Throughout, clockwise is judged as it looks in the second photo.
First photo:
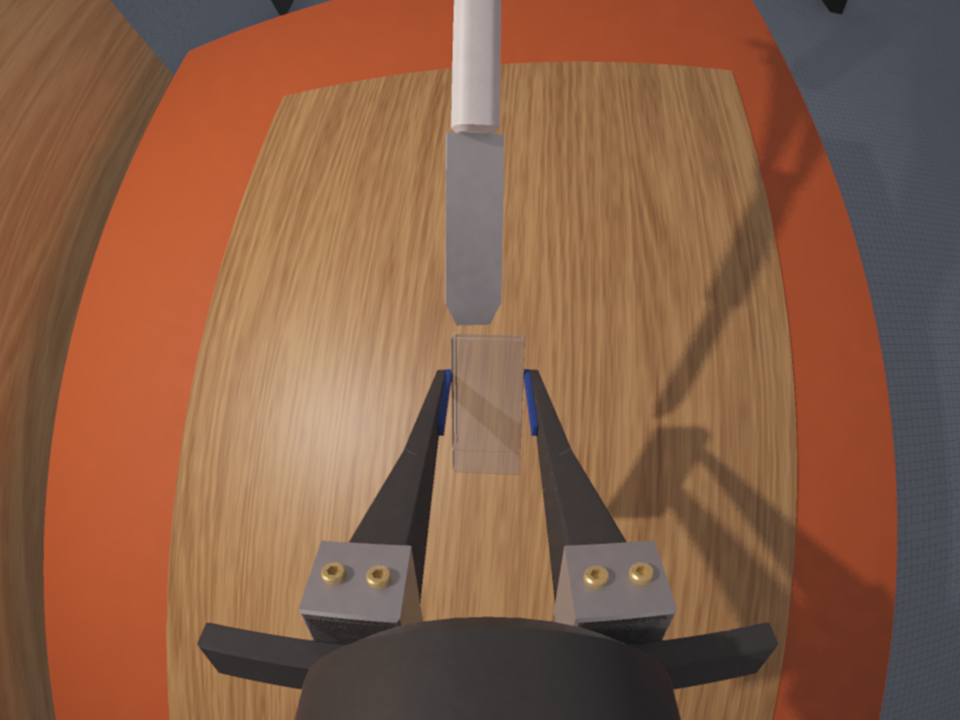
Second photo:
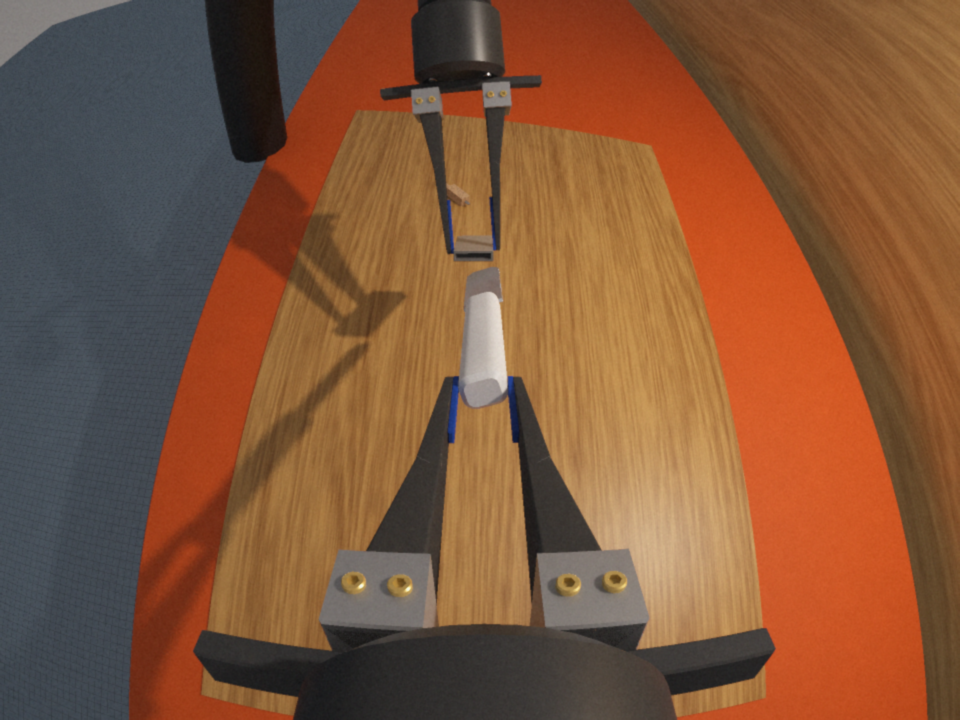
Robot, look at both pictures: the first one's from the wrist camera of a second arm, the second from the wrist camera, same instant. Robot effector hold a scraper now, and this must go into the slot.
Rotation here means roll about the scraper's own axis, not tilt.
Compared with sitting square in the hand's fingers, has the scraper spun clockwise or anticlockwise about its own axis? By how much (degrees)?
17 deg anticlockwise

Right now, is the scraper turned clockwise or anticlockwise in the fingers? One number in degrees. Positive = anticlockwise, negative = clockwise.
17
